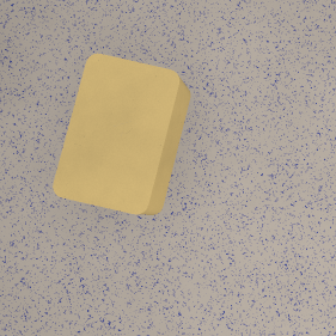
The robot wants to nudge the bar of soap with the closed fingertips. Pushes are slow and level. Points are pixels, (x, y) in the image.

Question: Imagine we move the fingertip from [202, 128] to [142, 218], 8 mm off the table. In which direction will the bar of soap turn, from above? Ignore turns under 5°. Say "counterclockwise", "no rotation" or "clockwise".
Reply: clockwise
